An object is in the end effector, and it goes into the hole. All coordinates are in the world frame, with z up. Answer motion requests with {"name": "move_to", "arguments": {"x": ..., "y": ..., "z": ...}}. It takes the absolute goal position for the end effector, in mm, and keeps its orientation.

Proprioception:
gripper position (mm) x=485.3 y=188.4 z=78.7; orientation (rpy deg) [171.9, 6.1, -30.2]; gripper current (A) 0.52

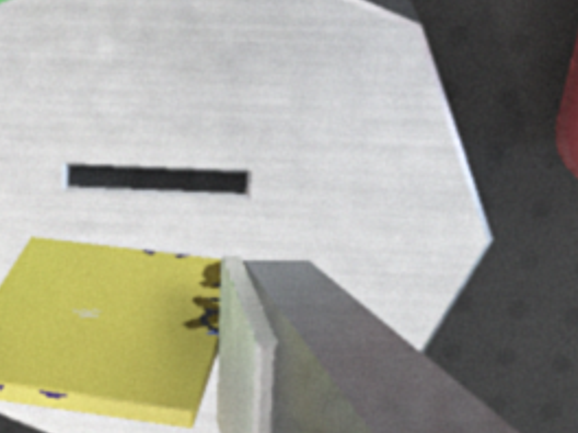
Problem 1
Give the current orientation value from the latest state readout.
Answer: [171.9, 6.1, -30.2]
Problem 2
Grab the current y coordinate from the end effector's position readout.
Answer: 188.4
